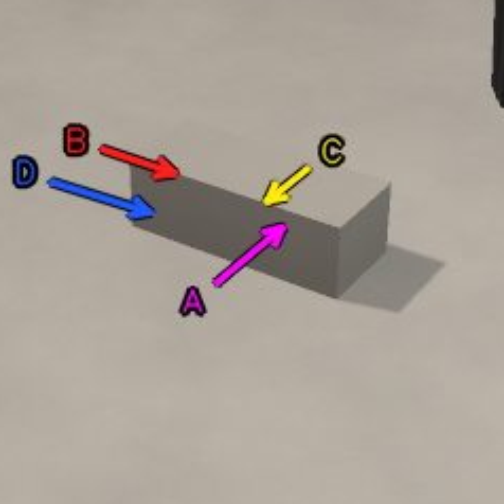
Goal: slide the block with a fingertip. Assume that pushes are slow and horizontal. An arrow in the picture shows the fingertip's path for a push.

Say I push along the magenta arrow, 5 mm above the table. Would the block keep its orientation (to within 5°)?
No
